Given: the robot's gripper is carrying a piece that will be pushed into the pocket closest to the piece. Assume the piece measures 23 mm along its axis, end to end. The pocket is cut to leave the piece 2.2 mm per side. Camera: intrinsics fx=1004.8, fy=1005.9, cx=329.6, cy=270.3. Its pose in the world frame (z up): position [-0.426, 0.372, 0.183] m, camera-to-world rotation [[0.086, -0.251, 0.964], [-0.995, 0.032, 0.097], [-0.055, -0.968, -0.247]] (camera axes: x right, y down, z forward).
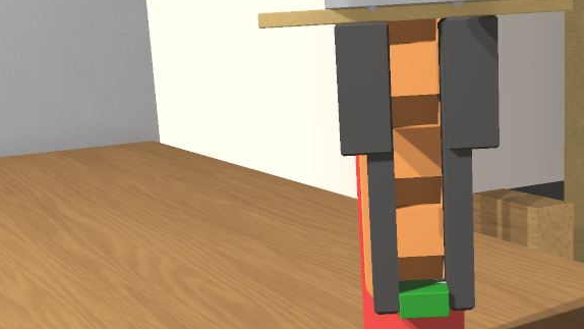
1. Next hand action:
It's lined up and straight, so guide it straight in.

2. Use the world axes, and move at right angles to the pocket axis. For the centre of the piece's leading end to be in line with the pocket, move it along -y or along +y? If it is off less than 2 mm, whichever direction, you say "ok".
ok

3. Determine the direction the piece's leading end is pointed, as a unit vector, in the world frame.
[1.00, 0.07, 0.00]

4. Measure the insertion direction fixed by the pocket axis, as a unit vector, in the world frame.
[1.00, 0.07, 0.00]

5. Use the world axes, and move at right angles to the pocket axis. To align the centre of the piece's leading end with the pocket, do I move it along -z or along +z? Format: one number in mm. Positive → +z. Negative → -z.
-0.2

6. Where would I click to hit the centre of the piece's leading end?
(421, 291)

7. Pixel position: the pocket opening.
(418, 271)

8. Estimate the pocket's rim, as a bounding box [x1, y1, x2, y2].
[390, 255, 444, 288]

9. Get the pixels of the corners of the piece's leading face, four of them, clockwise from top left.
(397, 280), (444, 278), (445, 301), (397, 303)

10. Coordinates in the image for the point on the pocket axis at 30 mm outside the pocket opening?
(422, 288)

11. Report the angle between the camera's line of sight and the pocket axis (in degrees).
15°

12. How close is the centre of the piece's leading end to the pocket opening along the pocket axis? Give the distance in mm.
Hard to tell when looking along the axis: roughly 18 to 68 mm. A side view would settle it.

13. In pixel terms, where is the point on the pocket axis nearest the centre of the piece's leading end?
(423, 291)

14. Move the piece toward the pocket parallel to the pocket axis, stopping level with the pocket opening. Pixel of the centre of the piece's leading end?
(415, 271)
